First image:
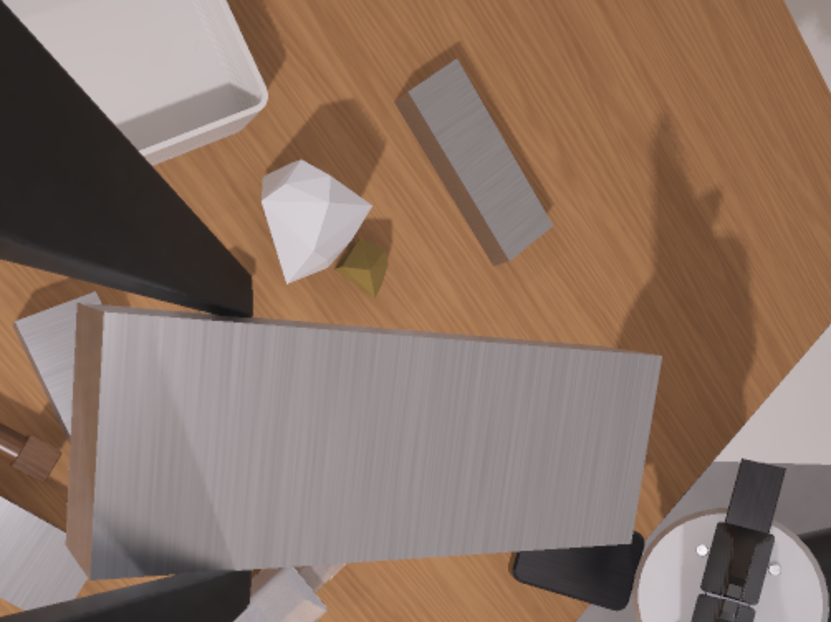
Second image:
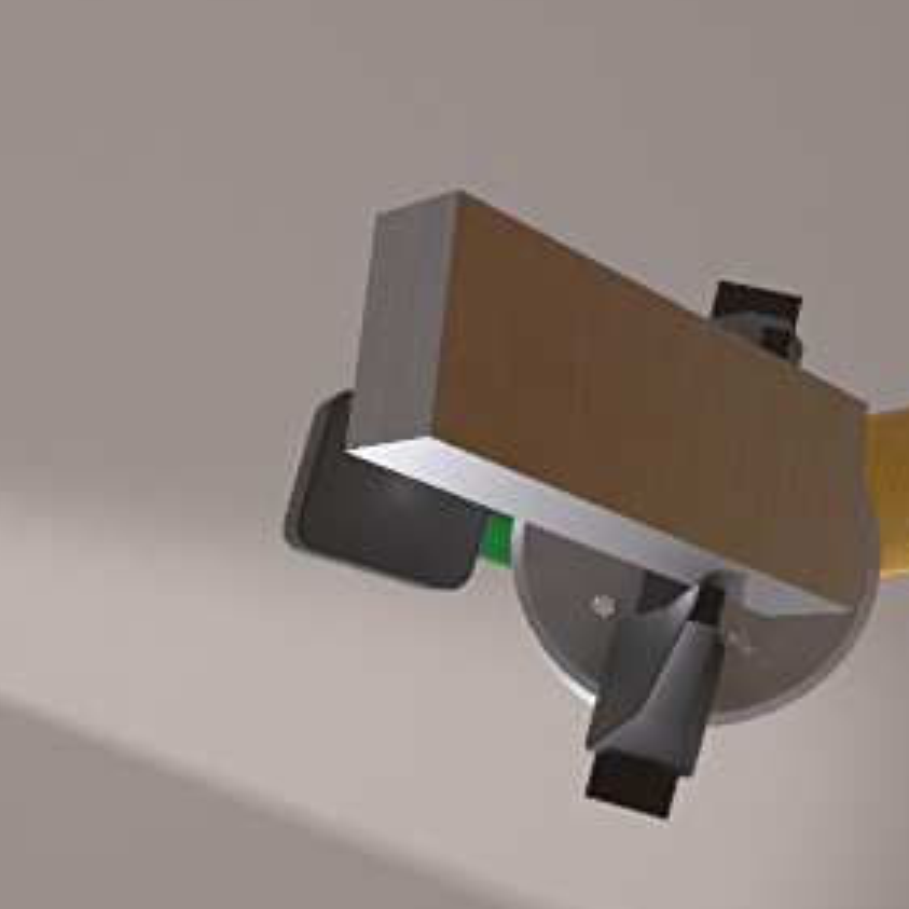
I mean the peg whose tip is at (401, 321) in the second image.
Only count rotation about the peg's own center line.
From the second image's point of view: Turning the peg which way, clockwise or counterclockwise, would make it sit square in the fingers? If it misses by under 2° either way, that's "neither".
Clockwise

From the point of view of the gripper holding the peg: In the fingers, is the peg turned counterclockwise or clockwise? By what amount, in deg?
11° clockwise

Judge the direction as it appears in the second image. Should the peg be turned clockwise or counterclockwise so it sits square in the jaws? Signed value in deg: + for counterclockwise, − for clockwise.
-11
